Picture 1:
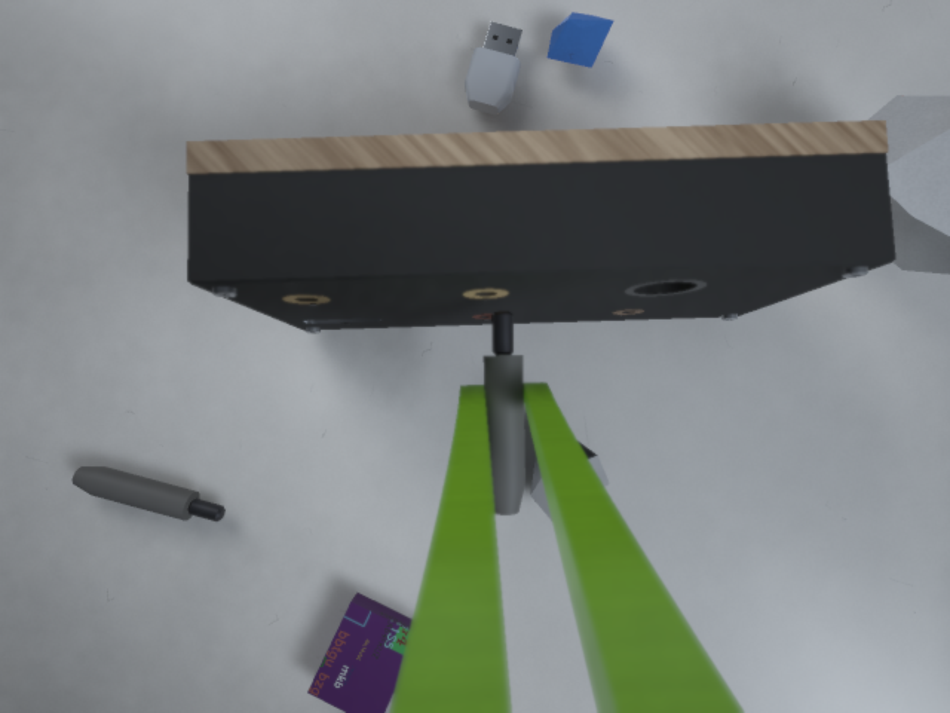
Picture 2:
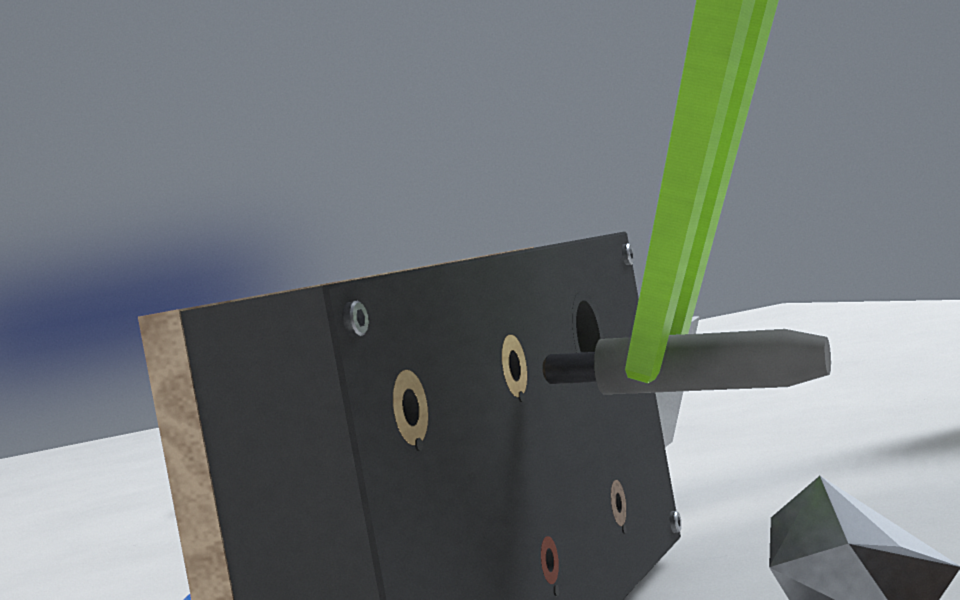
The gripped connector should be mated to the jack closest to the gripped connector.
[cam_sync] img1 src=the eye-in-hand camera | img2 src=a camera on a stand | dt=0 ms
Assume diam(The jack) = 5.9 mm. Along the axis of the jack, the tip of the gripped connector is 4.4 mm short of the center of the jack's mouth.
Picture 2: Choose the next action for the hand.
Tilt the gripped connector's back end 5 deg toward the top of the picture, pivoting on its tip. Shift the gripped connector 1 mm toward the top of the picture and 4 mm to the near side. Then slide it straight in.
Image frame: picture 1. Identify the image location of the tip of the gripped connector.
(502, 311)
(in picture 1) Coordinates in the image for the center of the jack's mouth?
(485, 293)
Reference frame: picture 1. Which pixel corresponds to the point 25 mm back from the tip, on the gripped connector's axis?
(504, 410)
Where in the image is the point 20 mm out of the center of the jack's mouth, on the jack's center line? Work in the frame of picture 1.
(488, 373)
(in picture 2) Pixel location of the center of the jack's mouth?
(514, 365)
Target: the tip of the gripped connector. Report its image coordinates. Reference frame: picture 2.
(546, 369)
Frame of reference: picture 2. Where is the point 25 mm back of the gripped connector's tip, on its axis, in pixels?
(678, 363)
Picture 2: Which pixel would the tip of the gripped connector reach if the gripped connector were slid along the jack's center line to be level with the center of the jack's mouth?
(523, 372)
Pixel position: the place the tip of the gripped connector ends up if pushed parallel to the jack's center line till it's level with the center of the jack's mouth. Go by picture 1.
(501, 294)
